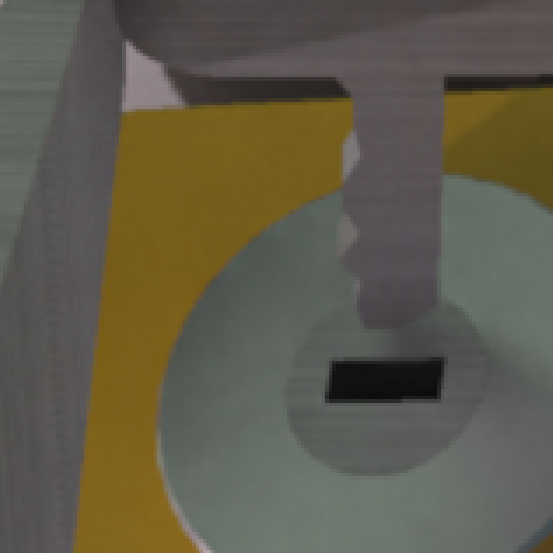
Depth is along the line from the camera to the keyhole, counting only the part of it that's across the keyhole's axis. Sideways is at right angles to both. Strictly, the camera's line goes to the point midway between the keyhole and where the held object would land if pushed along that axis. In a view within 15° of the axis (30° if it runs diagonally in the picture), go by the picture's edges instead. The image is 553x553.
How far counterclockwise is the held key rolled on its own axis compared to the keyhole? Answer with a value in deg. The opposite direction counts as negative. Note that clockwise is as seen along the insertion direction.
8

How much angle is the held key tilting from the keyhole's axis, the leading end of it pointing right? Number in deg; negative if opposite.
-13

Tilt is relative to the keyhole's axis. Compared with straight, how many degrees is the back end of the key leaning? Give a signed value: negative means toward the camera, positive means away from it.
-11°

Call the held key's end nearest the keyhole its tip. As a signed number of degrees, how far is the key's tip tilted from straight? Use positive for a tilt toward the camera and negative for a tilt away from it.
-11°

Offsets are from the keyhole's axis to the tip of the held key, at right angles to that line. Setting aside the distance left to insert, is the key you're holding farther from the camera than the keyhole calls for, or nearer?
Farther

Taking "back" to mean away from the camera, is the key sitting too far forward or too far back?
too far back
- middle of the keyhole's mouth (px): (385,380)
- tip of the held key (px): (381,311)
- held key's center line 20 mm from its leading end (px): (380,144)
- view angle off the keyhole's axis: 33°
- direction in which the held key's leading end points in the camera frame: [0.01, 0.56, 0.83]
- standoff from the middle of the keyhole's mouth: 2.4 mm
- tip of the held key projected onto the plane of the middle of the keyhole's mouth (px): (393,330)
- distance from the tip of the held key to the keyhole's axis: 3.4 mm
